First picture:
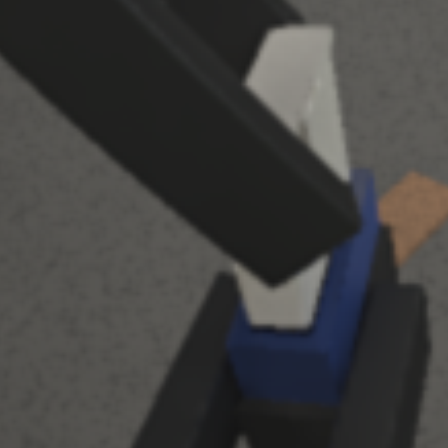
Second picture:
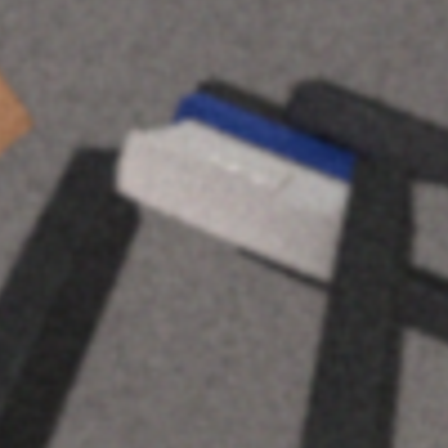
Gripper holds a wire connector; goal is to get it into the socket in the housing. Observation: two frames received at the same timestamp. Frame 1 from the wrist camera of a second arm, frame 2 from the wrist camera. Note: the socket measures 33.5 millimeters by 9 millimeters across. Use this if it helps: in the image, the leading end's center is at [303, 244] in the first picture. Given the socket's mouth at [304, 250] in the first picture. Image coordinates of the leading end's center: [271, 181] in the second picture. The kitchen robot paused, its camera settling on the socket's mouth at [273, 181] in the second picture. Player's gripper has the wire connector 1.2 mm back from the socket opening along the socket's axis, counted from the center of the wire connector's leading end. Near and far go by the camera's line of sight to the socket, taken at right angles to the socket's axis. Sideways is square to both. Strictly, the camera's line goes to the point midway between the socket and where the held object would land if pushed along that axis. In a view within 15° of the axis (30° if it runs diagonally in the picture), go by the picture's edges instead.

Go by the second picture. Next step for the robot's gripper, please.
It's lined up and straight, so guide it straight in.

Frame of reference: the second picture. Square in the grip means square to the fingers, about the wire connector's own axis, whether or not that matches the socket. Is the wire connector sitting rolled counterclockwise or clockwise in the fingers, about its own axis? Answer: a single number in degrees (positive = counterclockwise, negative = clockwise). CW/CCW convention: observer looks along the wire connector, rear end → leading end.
-21
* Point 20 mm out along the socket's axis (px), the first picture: [281, 143]
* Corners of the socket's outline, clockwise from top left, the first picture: [298, 176], [353, 178], [311, 336], [248, 331]
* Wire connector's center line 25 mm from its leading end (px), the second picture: [234, 206]
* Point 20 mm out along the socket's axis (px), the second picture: [244, 199]
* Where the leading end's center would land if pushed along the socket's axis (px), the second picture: [273, 180]
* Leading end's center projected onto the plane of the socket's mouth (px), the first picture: [304, 250]
